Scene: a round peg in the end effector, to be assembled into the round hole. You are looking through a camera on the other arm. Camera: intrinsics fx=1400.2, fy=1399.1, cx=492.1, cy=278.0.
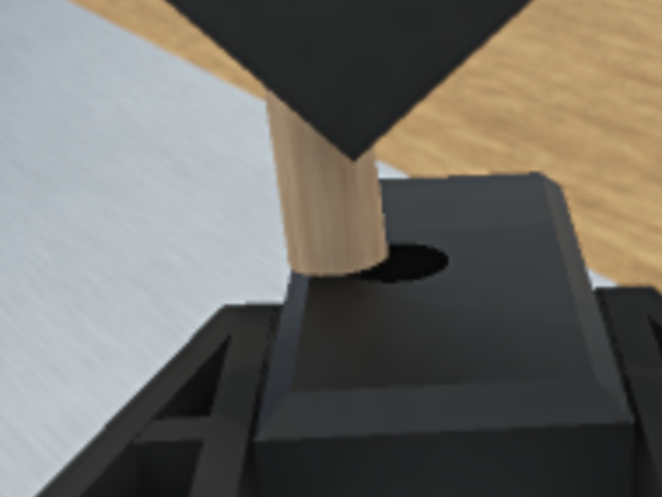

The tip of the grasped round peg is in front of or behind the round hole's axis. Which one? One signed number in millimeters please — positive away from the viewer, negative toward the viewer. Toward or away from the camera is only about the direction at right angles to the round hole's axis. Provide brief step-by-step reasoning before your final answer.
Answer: Leading end at (337, 258), round hole at (396, 262)
Gap along the axis ≈ 0.4 mm
Pushed straight in, it lands at (338, 262)
Its miss has a component of 3.5 px away from the viewer
Scale that way ≈ 4.77 px/mm
Offset = 3.5 / 4.77 = 0.7 mm
Answer: +0.7

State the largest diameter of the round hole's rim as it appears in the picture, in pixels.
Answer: 105 px

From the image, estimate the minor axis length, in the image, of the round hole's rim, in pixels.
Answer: 39 px

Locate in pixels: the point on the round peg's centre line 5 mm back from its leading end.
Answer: (330, 196)

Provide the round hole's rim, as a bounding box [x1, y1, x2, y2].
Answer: [343, 243, 448, 282]

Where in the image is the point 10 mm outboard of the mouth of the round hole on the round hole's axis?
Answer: (389, 138)

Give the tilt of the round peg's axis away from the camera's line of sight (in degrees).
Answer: 71°

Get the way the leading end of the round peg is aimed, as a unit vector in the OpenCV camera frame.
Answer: [0.08, 0.93, 0.35]

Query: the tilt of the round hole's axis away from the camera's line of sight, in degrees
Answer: 68°

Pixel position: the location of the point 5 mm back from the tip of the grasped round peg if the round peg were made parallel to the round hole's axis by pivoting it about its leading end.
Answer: (333, 197)
